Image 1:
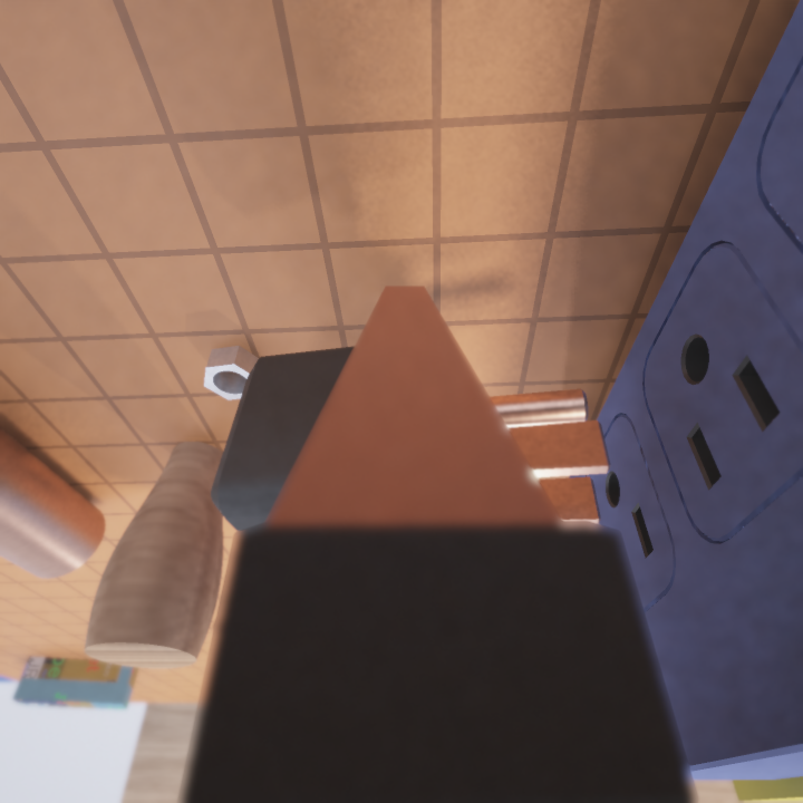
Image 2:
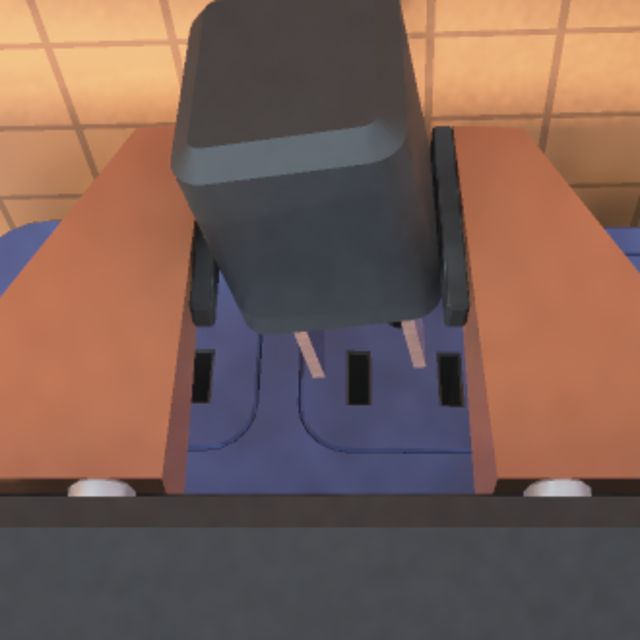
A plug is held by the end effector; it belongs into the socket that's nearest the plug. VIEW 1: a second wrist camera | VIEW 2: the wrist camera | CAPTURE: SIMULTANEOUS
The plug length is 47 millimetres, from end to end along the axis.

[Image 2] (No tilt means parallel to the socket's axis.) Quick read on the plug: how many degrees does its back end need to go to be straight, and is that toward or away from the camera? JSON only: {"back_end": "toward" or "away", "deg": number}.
{"back_end": "toward", "deg": 2}
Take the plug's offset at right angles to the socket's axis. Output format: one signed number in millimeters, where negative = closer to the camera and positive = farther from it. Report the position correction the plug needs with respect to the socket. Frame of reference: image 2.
4
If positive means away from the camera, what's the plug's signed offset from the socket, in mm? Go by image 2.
-4 mm
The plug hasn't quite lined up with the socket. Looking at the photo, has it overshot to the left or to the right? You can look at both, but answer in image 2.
It has overshot to the left.
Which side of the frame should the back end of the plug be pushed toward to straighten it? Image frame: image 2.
Right
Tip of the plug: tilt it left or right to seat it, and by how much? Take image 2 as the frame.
Left by 12°
